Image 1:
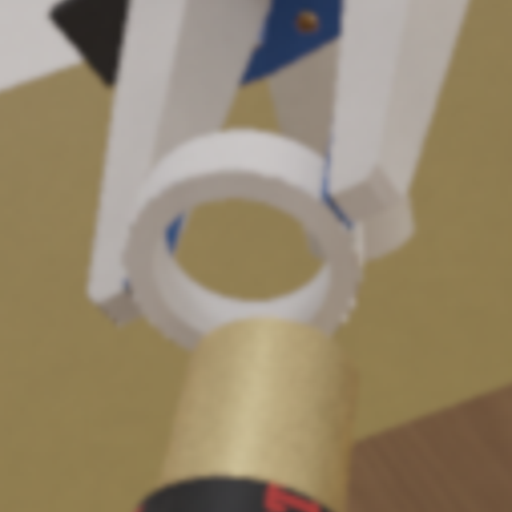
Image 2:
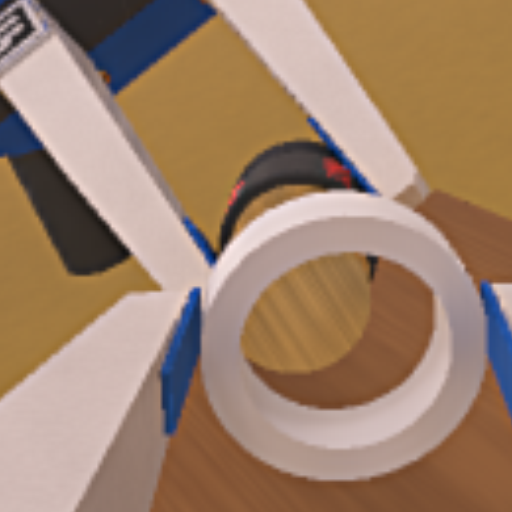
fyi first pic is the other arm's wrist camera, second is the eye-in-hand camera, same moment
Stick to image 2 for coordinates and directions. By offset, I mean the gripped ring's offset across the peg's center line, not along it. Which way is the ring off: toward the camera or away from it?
Toward the camera, 4 mm.
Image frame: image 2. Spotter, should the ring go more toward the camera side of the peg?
No
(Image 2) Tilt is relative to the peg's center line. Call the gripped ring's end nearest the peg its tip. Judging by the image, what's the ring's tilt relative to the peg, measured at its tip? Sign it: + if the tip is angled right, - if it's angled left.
-6°
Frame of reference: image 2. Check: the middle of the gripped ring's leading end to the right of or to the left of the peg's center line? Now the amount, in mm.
right, 6 mm
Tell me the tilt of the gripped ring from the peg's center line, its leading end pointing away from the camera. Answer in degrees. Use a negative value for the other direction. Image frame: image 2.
-4
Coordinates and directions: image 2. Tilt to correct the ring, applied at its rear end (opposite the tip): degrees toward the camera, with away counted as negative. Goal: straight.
4°
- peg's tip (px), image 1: (273, 377)
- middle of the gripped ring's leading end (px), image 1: (240, 274)
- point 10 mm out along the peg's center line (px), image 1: (283, 323)
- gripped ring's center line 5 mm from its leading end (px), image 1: (244, 253)
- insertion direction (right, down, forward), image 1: [-0.15, 0.78, -0.60]
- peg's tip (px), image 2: (293, 300)
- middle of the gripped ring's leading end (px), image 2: (337, 319)
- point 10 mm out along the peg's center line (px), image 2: (290, 324)
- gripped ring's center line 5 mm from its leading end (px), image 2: (341, 336)
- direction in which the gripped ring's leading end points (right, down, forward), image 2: [-0.09, -0.30, 0.95]
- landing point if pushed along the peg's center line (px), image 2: (336, 273)
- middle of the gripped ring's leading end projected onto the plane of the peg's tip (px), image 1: (218, 374)
